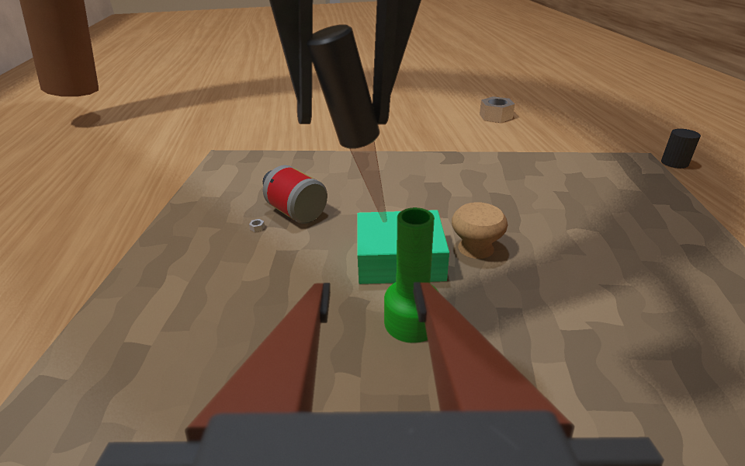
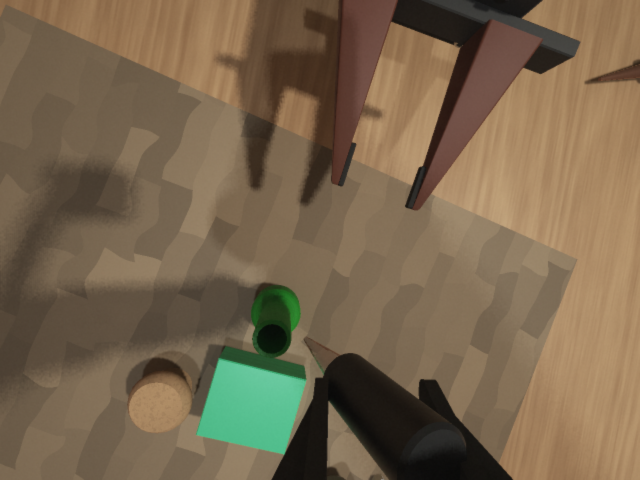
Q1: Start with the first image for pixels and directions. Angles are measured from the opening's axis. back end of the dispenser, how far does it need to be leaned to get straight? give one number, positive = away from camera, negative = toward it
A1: +5°
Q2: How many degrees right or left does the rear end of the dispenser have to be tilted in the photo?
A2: 13° right.
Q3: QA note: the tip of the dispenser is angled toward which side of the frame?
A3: Right
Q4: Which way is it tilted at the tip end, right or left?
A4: right
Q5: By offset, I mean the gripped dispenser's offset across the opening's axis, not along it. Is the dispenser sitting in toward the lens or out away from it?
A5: in
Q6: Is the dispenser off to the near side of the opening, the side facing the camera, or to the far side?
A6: near
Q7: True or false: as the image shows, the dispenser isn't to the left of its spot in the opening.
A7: False
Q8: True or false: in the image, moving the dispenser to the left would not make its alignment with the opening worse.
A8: False
